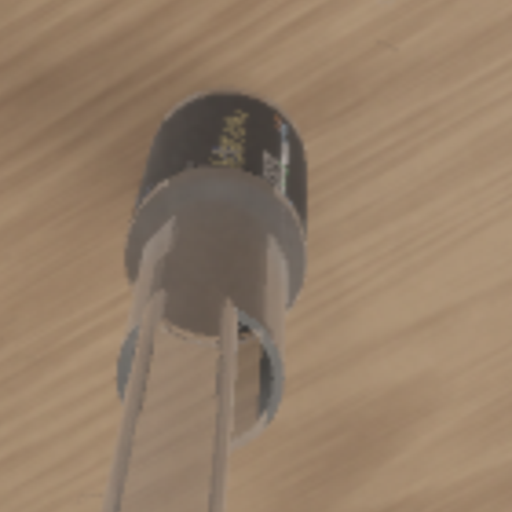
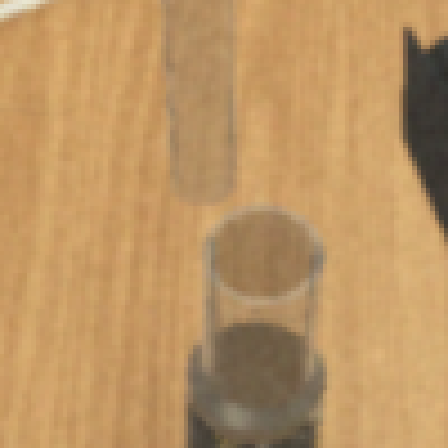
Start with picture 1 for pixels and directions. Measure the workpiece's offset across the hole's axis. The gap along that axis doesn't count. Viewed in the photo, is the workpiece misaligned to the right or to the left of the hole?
Left
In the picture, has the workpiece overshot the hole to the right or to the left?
It has overshot to the left.
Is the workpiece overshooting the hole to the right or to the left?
left
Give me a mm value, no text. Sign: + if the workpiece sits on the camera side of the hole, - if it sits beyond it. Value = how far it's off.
11.1
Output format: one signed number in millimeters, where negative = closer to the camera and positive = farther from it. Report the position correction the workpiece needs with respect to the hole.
11.1
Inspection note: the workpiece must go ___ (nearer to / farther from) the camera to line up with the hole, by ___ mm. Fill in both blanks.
Farther from, 11.1 mm
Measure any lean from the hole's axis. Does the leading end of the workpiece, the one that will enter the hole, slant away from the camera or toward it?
away
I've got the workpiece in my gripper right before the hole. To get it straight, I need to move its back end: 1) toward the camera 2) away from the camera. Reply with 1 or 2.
2
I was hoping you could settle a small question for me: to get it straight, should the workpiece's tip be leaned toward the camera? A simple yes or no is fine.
Yes
